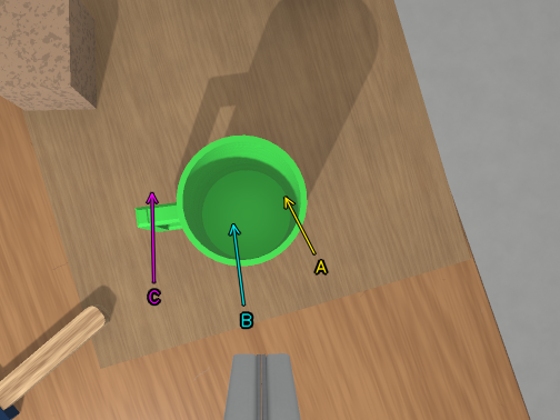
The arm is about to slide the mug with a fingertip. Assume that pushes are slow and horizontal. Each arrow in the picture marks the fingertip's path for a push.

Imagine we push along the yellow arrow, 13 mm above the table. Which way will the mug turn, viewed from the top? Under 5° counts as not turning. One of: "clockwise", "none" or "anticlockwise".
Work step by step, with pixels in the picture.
The push goes from (314, 253) to (285, 197).
In the picture, it goes mostly up.
The center of mass is at (235, 211).
The push's line passes right of the center of mass.
Pushing up, right of the center of mass, turns it counterclockwise.
Answer: anticlockwise
